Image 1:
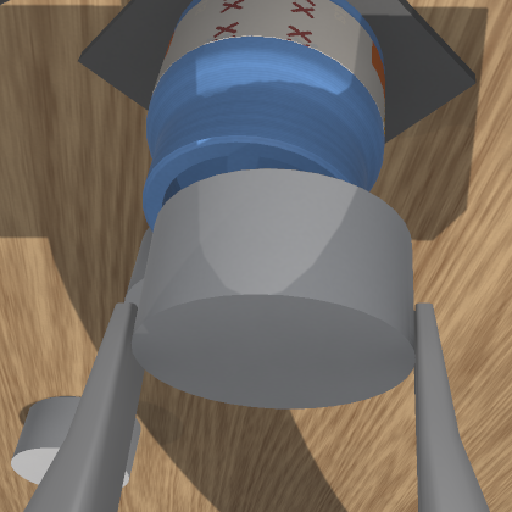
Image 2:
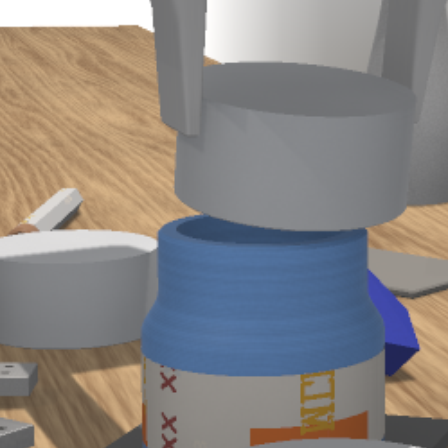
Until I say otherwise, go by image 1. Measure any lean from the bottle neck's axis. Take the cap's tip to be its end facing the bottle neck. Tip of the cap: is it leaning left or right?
Left.
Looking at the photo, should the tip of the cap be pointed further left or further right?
It should be pointed further right.
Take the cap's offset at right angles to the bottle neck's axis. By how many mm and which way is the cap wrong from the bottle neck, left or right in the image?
6.0 mm right
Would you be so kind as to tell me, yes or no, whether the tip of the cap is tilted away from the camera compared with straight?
No
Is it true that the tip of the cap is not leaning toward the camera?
No
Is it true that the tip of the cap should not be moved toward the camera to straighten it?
Yes
